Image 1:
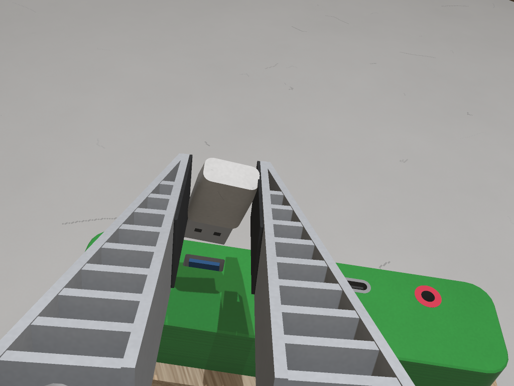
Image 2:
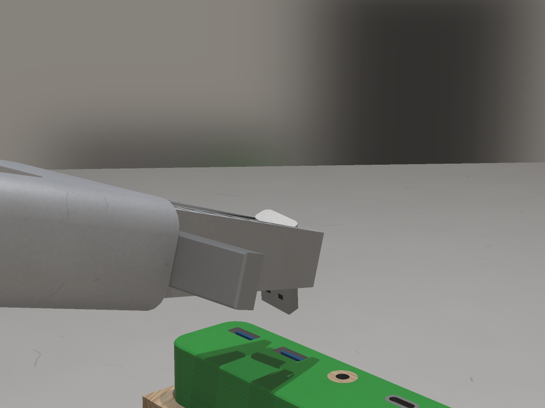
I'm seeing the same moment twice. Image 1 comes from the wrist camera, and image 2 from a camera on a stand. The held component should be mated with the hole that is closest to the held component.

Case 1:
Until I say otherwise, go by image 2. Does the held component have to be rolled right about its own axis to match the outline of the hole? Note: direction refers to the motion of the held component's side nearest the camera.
no
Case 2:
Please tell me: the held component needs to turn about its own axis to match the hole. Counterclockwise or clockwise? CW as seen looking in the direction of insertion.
clockwise
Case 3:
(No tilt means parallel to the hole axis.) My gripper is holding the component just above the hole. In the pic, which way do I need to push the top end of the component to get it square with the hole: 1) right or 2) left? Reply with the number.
1
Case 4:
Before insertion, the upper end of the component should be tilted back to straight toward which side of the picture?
Right
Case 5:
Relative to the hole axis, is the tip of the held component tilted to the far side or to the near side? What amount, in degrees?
18 degrees to the far side
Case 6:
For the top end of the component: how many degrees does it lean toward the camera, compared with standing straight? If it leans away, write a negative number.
+18°
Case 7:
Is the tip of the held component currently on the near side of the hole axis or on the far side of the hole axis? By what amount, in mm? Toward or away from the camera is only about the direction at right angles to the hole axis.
3.6 mm to the near side
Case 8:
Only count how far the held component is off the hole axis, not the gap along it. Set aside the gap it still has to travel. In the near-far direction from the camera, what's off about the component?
It's too near the camera.
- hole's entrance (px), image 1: (204, 262)
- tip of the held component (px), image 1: (204, 234)
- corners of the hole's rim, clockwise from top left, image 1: (185, 253), (225, 259), (222, 271), (182, 265)
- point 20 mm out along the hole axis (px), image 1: (207, 217)
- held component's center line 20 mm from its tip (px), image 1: (220, 198)
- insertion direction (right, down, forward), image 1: [-0.11, 0.74, 0.67]
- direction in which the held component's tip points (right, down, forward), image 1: [-0.28, 0.50, 0.82]
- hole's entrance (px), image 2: (290, 353)
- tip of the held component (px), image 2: (279, 304)
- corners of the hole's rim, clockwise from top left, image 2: (271, 350), (282, 346), (309, 357), (297, 361)
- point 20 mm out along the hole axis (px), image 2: (291, 295)
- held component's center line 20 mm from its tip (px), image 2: (277, 252)
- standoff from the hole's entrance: 18.2 mm
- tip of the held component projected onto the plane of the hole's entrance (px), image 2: (279, 358)
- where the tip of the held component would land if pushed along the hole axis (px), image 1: (201, 275)
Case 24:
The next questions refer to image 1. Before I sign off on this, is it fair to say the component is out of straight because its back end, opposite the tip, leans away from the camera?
No
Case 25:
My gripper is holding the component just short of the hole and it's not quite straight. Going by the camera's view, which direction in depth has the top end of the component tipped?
Toward the camera
